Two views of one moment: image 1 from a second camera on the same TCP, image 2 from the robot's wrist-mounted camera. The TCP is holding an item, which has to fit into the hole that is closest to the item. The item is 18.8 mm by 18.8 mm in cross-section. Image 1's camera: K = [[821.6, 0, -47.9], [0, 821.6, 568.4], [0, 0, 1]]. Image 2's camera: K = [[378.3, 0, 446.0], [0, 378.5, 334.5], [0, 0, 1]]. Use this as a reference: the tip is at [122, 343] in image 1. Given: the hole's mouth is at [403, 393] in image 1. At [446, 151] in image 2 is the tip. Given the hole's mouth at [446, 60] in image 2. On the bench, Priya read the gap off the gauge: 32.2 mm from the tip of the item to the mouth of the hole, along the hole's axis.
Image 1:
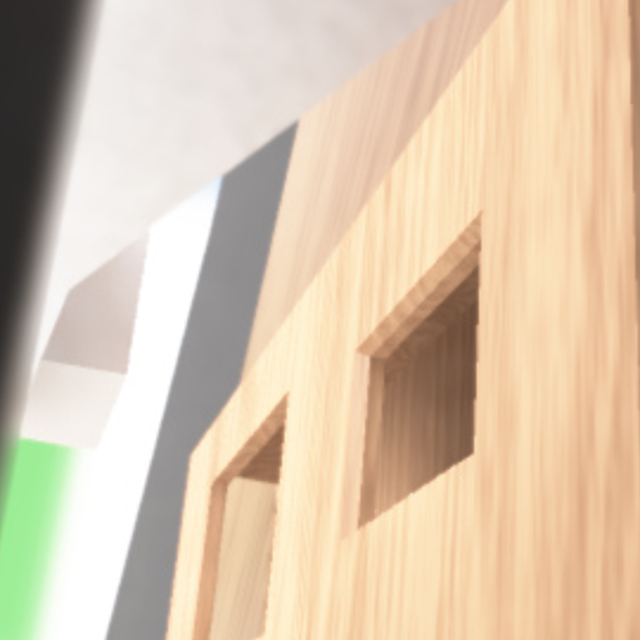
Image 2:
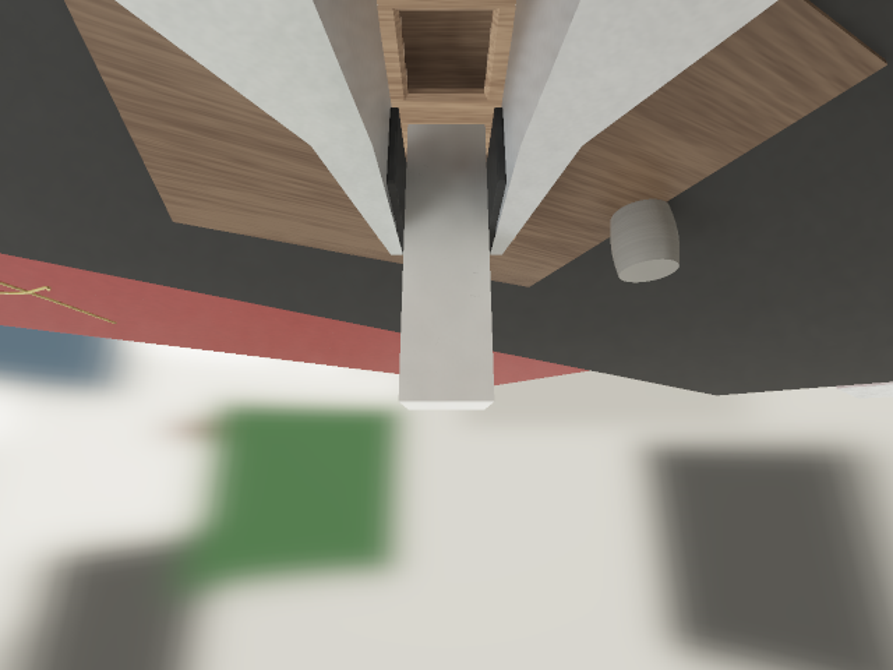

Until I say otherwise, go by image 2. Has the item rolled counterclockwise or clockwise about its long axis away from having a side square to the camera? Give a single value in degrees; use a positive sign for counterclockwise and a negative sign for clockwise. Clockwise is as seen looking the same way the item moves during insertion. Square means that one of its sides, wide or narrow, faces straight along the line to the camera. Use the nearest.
0
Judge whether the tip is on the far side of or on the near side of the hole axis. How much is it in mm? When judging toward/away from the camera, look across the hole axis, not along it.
0 mm
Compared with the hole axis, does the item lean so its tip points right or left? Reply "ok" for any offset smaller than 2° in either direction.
ok
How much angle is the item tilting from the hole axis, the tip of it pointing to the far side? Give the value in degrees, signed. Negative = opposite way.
0
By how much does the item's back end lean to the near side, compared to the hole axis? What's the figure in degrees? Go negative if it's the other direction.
0
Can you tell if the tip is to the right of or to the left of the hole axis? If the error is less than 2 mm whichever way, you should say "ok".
ok
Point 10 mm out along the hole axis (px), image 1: [315, 377]
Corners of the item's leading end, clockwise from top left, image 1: [152, 220], [128, 375], [97, 450], [118, 319]
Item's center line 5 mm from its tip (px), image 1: [80, 336]
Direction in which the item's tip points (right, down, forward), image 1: [0.98, 0.19, -0.05]
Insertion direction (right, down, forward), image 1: [0.98, 0.19, -0.05]
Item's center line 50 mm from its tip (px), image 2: [446, 331]
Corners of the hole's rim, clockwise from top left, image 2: [399, 14], [493, 14], [484, 97], [408, 97]
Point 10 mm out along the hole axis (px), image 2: [446, 87]
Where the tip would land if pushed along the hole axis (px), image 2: [446, 59]
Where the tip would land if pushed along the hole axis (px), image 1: [404, 393]
